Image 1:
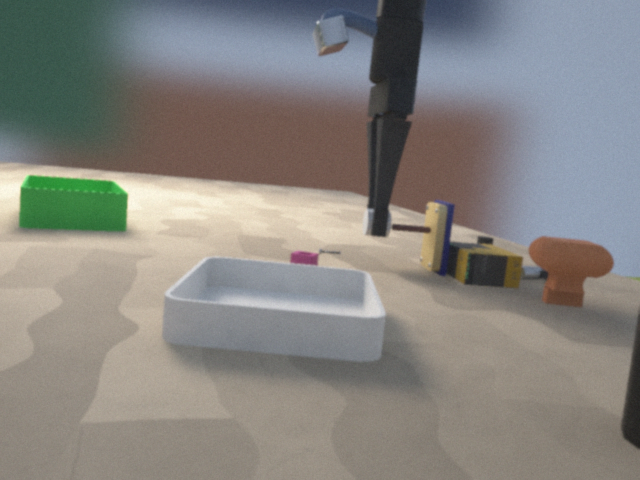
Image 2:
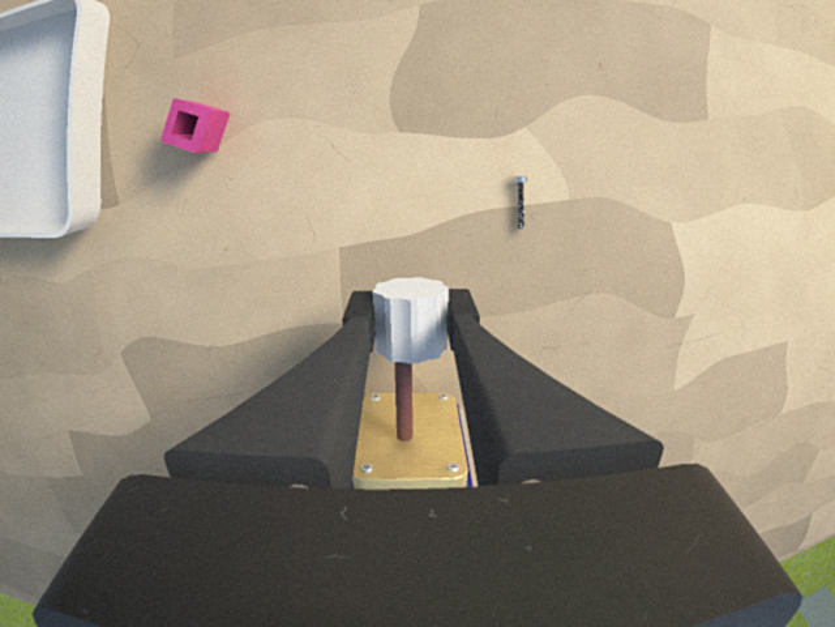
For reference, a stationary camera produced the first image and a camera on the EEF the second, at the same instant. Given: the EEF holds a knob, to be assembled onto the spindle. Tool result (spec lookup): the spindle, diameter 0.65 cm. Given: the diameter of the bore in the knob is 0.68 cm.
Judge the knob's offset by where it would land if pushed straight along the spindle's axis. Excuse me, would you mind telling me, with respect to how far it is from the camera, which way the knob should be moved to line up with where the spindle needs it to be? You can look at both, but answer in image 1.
Nearer the camera
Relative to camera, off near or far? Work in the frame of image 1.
Far
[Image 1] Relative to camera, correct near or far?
Near
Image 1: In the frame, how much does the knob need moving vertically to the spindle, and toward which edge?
2.3 mm, toward the bottom edge
